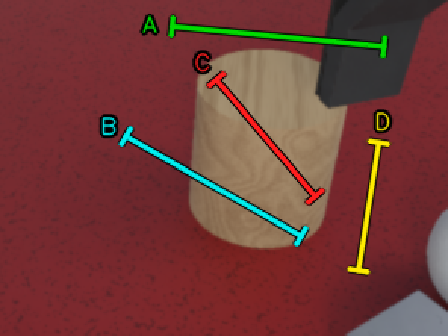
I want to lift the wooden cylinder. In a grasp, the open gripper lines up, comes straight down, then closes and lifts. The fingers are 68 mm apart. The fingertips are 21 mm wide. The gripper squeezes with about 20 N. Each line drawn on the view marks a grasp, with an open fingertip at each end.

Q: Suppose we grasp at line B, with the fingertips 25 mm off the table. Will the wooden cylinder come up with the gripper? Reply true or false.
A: false
